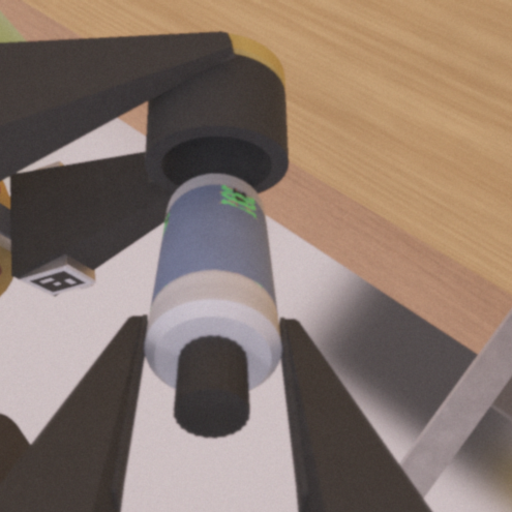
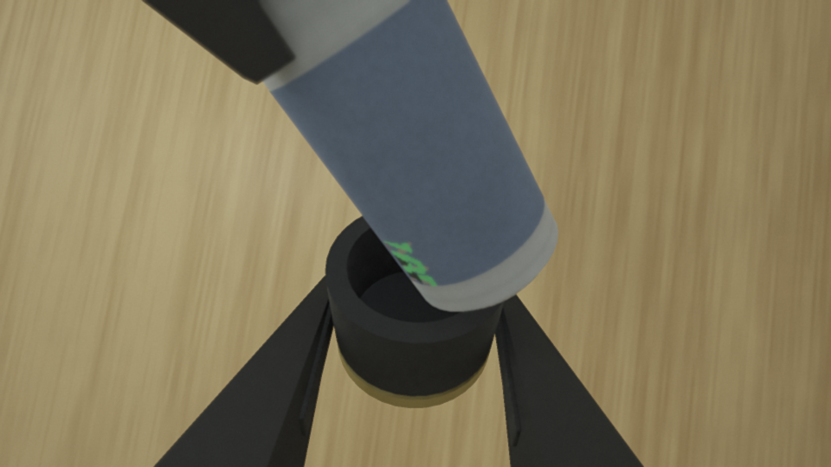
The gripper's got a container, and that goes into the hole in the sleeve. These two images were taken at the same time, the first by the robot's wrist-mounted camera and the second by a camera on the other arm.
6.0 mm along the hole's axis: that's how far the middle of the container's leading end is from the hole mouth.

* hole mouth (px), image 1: [216, 167]
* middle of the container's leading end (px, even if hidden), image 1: [216, 214]
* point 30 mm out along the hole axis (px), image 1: [216, 289]
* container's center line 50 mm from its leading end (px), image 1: [213, 355]
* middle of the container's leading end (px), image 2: [489, 261]
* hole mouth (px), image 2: [417, 263]
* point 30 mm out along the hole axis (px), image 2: [424, 118]
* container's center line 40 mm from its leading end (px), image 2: [354, 41]
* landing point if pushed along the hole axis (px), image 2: [485, 284]
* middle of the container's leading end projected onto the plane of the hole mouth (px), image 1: [216, 193]

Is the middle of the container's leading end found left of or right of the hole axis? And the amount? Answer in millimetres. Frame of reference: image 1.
left, 0.2 mm

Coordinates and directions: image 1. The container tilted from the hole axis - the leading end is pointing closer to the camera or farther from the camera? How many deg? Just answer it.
farther, 34°

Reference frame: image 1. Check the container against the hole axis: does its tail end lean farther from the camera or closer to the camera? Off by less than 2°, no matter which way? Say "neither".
closer

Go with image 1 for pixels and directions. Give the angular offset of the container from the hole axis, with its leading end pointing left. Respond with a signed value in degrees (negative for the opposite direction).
0

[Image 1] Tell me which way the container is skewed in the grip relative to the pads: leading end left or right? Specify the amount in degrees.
0°

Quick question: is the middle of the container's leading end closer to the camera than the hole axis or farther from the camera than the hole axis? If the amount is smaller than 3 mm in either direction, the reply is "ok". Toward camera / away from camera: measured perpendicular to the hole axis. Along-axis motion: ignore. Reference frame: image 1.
farther

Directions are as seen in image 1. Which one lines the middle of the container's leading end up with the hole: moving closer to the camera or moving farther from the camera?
closer
